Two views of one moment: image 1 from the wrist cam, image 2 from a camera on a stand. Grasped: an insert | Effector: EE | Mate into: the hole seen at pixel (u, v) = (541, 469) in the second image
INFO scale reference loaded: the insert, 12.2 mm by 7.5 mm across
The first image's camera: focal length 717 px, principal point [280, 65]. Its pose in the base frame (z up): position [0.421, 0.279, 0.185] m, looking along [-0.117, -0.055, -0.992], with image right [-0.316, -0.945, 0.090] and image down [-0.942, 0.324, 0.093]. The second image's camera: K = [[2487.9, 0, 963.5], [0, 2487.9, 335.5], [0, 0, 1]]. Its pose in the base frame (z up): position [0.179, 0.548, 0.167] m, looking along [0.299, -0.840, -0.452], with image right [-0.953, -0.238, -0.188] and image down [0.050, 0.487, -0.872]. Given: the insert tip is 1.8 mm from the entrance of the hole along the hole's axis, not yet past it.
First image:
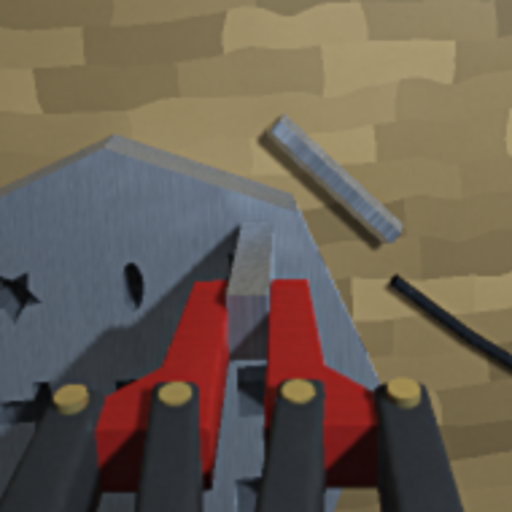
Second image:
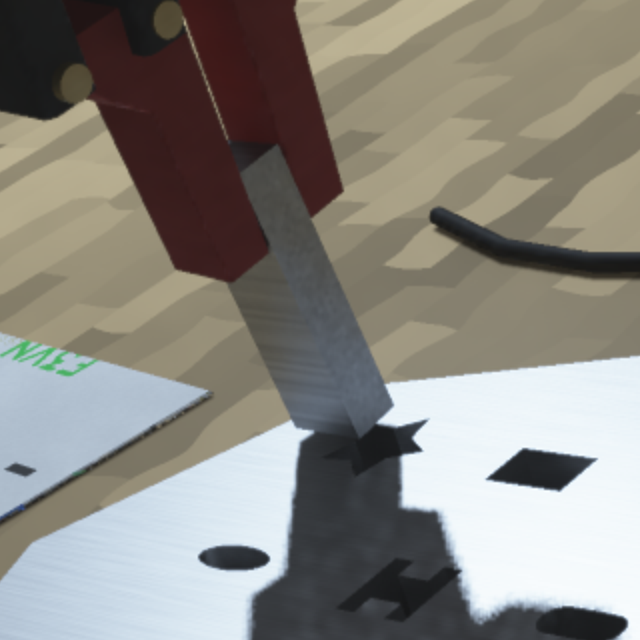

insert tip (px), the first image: [258, 246]
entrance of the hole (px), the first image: [254, 390]
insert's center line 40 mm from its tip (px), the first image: [249, 323]
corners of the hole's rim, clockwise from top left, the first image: [236, 367], [269, 364], [271, 414], [239, 417]
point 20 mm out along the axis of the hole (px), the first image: [259, 440]
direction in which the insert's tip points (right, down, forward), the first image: [0.01, -0.10, 1.00]
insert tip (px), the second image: [345, 417]
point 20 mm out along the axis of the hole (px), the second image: [498, 333]
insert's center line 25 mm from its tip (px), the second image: [274, 265]
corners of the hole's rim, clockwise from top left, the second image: [483, 480], [522, 447], [598, 458], [560, 492]
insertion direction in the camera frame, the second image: [0.19, 0.87, 0.45]
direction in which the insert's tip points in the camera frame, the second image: [0.24, 0.82, 0.53]
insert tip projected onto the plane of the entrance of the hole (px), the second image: [349, 428]
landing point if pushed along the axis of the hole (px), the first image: [258, 244]
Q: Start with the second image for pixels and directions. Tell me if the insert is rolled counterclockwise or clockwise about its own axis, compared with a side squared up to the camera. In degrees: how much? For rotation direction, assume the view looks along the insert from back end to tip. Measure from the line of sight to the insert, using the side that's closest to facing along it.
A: counterclockwise, 36°
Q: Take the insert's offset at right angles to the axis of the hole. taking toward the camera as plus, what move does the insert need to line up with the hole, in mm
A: +29.5 mm
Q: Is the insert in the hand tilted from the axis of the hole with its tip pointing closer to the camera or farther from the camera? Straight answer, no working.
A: farther
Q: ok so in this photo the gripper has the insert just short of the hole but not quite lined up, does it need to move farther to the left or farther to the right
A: farther to the right
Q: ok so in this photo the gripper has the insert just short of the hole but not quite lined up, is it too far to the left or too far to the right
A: too far to the left
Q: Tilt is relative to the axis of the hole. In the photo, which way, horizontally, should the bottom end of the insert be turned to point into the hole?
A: Left
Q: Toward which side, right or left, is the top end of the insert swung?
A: left
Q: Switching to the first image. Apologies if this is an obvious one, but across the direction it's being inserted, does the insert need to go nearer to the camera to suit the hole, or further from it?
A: further
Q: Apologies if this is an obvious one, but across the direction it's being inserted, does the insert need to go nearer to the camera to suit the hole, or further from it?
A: further
